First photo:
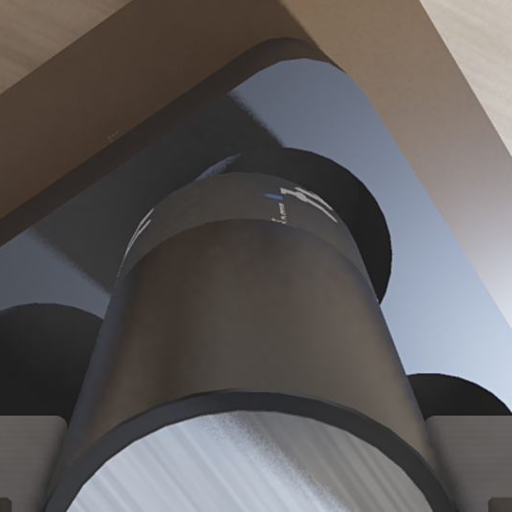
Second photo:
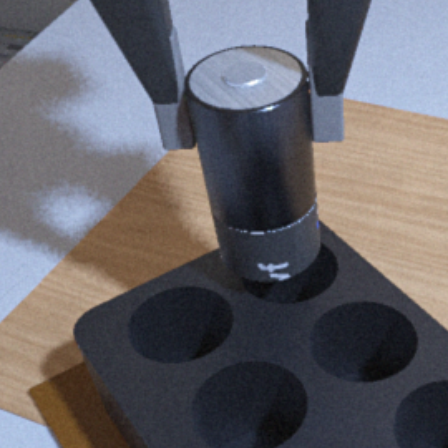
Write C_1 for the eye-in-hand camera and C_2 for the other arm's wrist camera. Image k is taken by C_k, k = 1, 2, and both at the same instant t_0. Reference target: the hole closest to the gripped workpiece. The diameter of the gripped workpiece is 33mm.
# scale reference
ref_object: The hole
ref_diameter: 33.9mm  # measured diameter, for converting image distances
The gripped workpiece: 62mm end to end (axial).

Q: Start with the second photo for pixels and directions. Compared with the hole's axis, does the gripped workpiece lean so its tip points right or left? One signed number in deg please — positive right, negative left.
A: +1
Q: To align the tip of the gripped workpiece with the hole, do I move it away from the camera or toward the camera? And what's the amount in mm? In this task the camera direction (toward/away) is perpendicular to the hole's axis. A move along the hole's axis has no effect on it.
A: 0.1 mm away
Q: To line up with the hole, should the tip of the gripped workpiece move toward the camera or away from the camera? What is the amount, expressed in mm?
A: 0.1 mm away
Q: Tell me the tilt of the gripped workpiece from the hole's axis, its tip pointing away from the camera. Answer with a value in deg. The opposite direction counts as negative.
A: +2
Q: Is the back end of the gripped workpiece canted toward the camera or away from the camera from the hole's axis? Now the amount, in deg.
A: 2° toward
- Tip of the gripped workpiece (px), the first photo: [242, 290]
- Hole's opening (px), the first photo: [276, 262]
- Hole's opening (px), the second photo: [288, 268]
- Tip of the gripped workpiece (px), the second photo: [270, 246]
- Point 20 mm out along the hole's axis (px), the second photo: [283, 222]
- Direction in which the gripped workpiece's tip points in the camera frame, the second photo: [0.04, 0.63, 0.78]
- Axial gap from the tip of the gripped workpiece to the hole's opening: 10.8 mm
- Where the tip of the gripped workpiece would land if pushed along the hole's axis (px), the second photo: [273, 270]
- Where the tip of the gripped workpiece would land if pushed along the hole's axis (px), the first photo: [240, 265]
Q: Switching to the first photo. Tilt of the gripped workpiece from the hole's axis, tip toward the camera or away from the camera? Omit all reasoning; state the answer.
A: Toward
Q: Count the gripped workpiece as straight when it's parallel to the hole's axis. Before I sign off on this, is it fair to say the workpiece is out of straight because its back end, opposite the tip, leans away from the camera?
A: Yes
